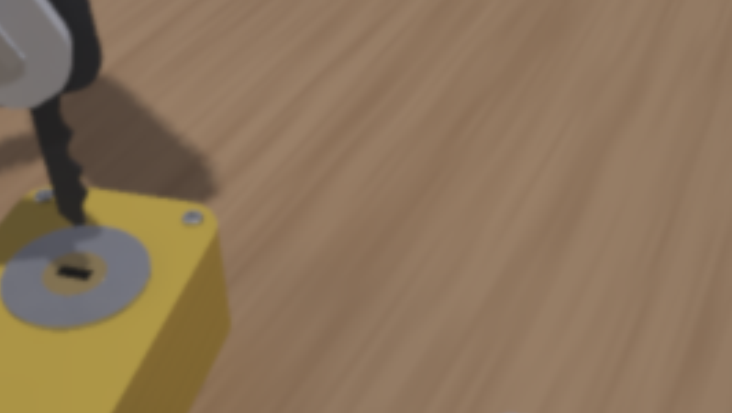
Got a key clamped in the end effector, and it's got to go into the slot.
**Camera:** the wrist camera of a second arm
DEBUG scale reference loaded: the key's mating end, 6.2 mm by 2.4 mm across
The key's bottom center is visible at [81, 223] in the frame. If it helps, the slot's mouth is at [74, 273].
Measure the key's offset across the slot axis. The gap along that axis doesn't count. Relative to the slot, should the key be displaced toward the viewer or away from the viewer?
Away from the viewer

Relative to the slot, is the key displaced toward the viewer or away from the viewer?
Toward the viewer

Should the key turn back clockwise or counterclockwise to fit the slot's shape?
clockwise

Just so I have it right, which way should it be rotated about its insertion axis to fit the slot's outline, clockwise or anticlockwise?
Clockwise

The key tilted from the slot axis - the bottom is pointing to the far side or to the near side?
Near side

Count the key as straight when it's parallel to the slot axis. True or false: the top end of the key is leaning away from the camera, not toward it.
True

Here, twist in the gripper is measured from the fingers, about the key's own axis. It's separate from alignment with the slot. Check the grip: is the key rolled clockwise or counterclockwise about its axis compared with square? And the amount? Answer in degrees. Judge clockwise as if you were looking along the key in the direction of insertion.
Can't tell exactly from this view: probably between 14° clockwise and 17° counterclockwise. A closer look or another angle would help.
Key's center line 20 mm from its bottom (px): [51, 115]
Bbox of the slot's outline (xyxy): [54, 265, 94, 281]
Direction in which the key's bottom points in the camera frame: [0.21, 0.93, 0.30]
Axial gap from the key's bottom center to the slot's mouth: 12.4 mm
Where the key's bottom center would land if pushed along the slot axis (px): [93, 276]
